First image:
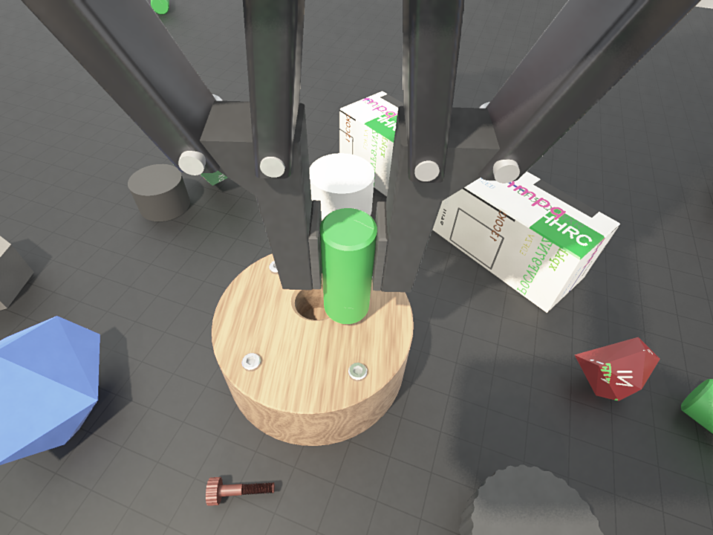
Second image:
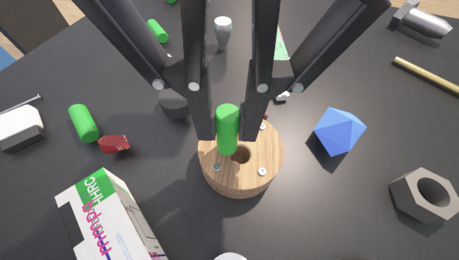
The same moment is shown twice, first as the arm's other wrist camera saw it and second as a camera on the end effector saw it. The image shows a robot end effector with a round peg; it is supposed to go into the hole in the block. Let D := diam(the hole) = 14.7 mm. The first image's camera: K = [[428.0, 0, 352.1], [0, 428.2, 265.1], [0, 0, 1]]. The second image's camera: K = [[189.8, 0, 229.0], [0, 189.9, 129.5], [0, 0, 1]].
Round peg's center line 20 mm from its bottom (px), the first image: (347, 268)
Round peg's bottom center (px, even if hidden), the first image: (346, 305)
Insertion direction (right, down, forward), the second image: [-0.03, 0.54, 0.84]
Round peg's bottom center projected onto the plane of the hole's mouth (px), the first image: (346, 310)
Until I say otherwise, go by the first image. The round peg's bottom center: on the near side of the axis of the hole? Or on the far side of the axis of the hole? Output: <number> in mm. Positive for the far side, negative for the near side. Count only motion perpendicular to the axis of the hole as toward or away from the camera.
-4.7
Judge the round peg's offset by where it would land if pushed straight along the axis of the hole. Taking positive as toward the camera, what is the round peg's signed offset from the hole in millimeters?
+4.7 mm
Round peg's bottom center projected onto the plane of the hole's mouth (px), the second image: (226, 148)
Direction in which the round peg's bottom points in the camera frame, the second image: [-0.02, 0.60, 0.80]
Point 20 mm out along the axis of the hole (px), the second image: (242, 140)
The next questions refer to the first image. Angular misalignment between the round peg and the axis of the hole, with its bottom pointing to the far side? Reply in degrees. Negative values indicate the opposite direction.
+4.4
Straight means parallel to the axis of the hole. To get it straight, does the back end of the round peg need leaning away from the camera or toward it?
Away from the camera
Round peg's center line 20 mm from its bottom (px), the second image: (227, 130)
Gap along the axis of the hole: 2.7 mm
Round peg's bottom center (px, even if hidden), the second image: (226, 147)
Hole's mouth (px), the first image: (316, 299)
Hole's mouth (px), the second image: (240, 154)
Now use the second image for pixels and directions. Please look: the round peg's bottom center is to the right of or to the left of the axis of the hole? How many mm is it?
10.2 mm left
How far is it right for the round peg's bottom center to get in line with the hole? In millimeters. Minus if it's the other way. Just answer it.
+10.2
